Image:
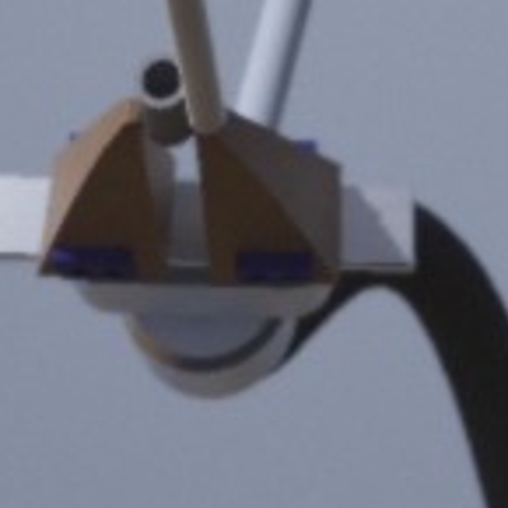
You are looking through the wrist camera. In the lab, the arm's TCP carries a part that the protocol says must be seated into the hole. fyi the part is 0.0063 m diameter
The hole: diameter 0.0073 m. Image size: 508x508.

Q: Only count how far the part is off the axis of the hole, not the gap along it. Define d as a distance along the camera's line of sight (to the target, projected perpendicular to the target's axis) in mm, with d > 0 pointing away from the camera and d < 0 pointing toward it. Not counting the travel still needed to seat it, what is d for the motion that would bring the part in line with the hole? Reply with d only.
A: 9
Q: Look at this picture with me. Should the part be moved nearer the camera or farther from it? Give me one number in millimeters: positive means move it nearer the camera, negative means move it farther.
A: -9 mm
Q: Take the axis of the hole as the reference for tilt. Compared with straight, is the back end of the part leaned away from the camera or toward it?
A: Away from the camera
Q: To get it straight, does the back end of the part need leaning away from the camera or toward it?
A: Toward the camera
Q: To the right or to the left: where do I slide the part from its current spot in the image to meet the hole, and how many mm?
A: To the left, 7 mm
